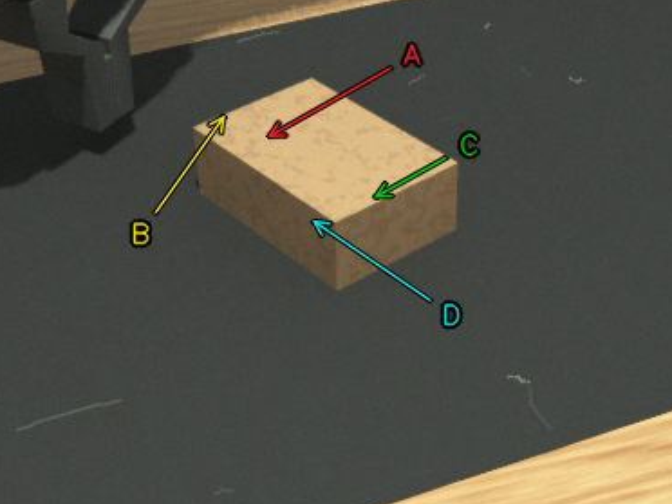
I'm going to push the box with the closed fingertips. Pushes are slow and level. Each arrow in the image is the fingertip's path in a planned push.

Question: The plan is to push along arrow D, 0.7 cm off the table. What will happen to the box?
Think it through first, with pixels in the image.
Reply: The push goes from (430, 300) to (314, 221).
In the image, it goes mostly left.
The center of mass is at (323, 178). Projected to the push's height, it's at (324, 188).
The push's line passes below the center of mass.
Pushing left, below the center of mass, turns it clockwise.
Answer: It slides, and turns clockwise by about 15° (seen from above).
